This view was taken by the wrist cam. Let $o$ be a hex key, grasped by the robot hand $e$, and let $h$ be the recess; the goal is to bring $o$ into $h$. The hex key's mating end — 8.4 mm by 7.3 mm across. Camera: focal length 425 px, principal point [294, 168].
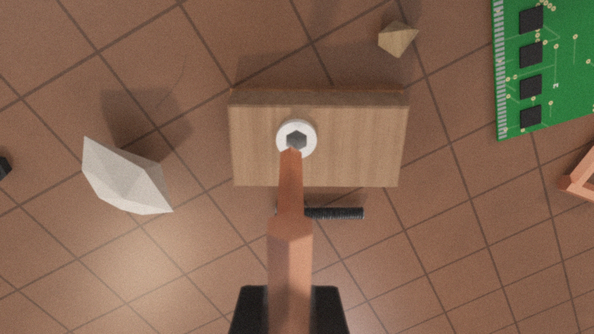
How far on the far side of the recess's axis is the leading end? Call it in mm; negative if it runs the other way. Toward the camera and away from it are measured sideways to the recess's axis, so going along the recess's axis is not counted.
0.9
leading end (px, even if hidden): [291, 156]
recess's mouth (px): [296, 140]
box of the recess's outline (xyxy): [286, 130, 306, 150]
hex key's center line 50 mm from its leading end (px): [290, 251]
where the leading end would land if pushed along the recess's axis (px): [291, 142]
